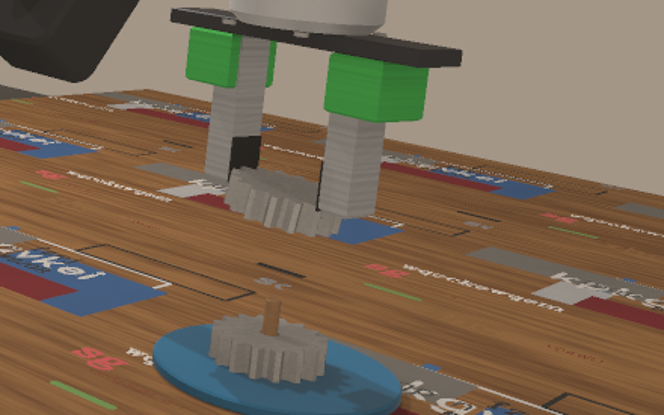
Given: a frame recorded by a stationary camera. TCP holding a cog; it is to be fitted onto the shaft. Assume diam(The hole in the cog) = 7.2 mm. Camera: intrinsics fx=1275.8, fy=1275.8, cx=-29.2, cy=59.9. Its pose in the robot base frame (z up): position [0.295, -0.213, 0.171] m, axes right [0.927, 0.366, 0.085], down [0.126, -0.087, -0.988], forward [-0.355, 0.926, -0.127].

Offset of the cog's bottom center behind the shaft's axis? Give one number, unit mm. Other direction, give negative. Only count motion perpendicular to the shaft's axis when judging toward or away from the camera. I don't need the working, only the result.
-1
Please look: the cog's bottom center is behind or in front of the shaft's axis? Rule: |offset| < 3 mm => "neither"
neither
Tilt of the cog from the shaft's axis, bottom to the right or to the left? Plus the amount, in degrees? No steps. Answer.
left, 8°
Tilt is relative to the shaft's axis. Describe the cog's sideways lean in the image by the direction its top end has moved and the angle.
Right, 8°
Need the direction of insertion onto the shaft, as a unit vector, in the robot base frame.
[0.00, 0.00, -1.00]
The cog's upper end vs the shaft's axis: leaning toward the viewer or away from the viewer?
toward
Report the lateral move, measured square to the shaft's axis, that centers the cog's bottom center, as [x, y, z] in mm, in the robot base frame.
[1.0, 1.5, 0.0]
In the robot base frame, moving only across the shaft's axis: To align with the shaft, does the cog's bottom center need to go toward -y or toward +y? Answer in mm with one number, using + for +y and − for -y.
+1
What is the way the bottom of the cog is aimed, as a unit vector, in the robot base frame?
[-0.14, 0.03, -0.99]
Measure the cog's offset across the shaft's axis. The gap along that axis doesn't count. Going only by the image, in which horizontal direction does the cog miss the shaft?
Leftward
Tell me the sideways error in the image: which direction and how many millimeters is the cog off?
Left, 1 mm
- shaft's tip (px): [273, 298]
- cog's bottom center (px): [280, 214]
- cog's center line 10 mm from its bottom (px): [287, 189]
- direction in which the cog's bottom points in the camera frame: [-0.20, 0.96, 0.20]
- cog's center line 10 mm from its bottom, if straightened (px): [283, 188]
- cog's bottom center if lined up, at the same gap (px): [283, 214]
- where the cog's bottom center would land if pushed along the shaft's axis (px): [270, 299]
